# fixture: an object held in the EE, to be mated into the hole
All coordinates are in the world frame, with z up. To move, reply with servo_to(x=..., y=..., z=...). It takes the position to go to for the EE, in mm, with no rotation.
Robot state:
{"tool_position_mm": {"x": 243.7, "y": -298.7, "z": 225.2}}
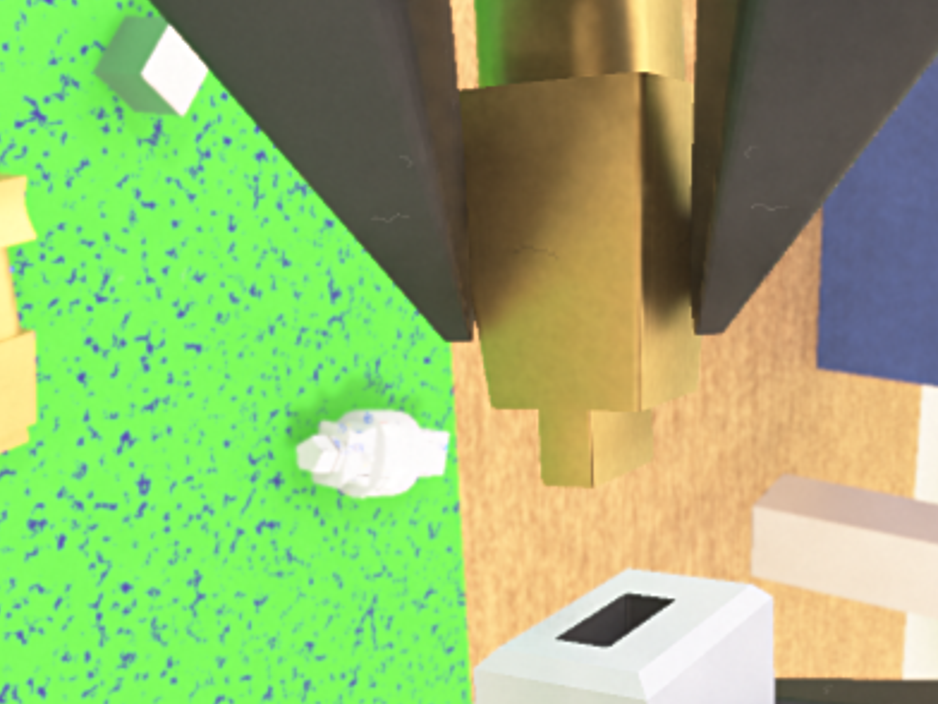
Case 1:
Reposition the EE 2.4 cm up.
servo_to(x=243.7, y=-298.7, z=249.2)
